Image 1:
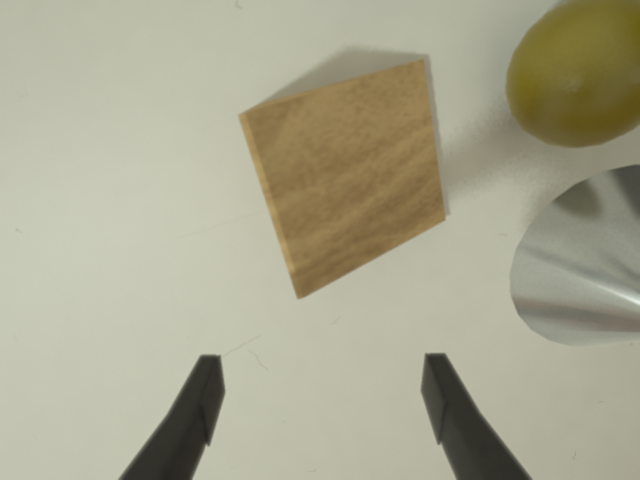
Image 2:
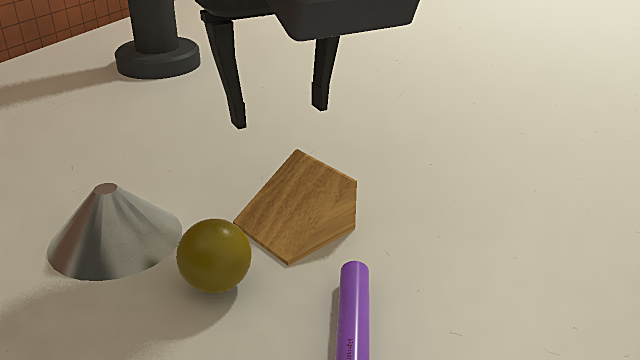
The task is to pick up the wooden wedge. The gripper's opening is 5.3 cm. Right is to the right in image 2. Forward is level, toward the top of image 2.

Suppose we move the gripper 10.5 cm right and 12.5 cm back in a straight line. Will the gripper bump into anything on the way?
No
